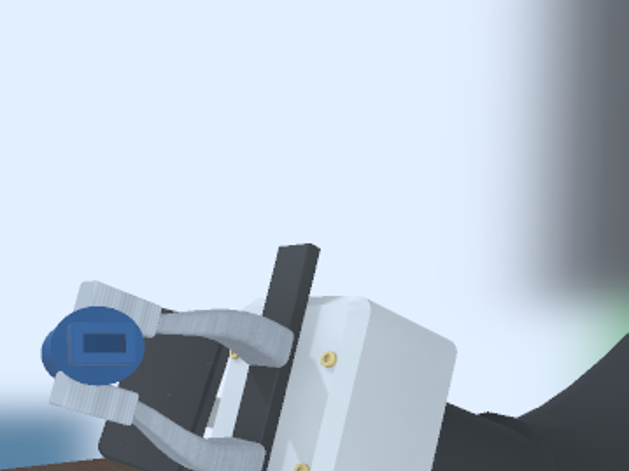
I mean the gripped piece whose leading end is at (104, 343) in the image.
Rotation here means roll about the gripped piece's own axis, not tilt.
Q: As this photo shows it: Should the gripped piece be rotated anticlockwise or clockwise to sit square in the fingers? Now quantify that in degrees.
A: 16.0° clockwise
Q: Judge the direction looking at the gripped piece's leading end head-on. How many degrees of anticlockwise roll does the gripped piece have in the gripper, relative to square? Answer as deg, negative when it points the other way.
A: 16.0
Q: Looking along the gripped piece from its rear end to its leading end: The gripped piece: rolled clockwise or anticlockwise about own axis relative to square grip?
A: clockwise
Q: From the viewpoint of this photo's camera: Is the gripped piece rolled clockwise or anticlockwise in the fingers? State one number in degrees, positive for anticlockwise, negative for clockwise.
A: 16.0
